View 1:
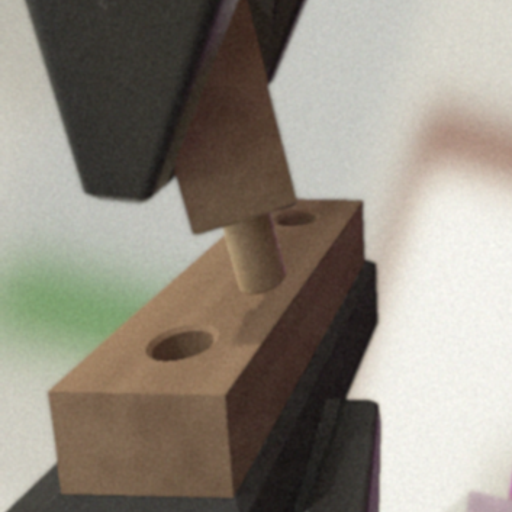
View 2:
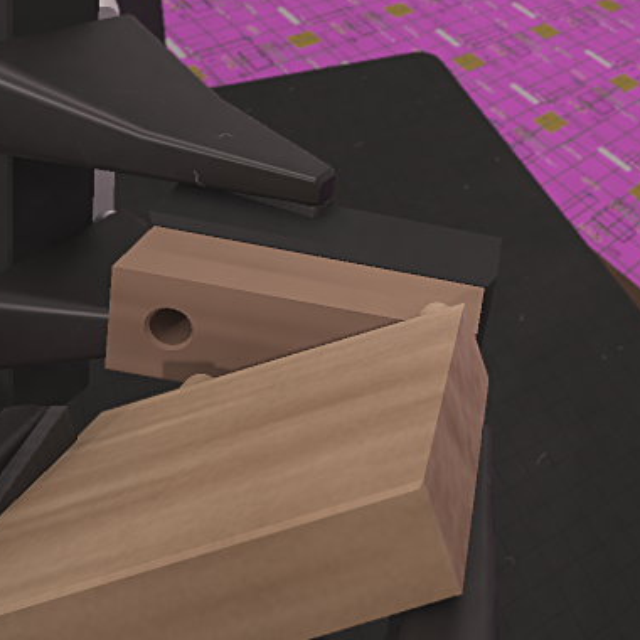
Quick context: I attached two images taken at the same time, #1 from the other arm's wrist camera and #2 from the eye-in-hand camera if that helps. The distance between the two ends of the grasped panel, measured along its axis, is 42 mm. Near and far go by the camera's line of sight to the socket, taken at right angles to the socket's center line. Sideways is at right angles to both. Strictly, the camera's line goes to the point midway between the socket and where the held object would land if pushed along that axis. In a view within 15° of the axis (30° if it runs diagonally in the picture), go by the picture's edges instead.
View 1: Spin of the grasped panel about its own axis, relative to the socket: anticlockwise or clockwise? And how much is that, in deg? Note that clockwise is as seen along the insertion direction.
Anticlockwise, 29°
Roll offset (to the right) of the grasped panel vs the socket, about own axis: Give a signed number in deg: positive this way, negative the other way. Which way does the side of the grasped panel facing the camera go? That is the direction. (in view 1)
29
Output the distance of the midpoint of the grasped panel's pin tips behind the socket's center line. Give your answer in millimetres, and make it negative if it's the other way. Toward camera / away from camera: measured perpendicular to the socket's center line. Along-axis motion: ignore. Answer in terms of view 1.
5
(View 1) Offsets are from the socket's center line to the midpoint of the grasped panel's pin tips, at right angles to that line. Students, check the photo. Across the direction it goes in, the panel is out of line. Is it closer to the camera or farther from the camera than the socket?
Farther
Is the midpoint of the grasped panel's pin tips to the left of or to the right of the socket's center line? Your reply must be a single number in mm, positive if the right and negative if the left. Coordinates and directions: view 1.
0
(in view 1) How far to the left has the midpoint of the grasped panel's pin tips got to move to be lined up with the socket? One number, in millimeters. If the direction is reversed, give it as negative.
0
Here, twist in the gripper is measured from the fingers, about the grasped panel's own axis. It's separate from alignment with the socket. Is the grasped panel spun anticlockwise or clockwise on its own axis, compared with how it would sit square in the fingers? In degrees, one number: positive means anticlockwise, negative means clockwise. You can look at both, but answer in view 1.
19
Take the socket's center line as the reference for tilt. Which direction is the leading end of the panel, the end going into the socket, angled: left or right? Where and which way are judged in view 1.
right
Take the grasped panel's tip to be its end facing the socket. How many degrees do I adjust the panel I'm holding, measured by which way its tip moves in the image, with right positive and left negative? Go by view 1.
-10°
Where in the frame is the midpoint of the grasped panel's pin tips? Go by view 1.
(250, 239)
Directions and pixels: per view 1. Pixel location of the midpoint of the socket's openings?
(251, 267)
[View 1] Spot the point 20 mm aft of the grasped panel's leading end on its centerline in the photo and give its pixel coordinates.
(211, 93)
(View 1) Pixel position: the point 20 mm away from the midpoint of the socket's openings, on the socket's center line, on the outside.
(240, 112)
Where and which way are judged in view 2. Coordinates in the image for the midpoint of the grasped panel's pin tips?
(320, 353)
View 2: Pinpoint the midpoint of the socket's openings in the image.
(289, 351)
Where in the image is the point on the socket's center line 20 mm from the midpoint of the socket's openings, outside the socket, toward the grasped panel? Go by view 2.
(226, 472)
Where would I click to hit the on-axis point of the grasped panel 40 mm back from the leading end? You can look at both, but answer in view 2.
(174, 607)
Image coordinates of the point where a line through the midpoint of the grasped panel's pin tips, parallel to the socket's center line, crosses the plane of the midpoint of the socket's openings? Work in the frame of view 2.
(324, 345)
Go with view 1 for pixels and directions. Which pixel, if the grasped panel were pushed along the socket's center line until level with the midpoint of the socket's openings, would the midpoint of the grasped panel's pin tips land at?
(251, 251)
